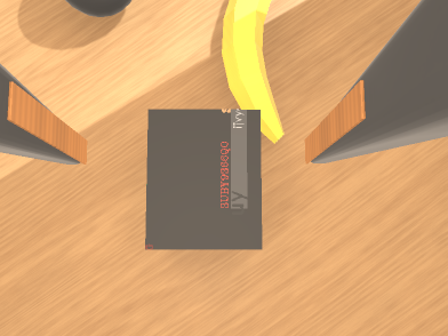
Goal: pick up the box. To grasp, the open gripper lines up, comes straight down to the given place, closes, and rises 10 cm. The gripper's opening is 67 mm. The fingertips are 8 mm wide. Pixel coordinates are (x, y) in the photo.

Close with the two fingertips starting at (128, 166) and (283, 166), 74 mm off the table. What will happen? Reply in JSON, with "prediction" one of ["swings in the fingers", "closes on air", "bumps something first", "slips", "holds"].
{"prediction": "closes on air"}
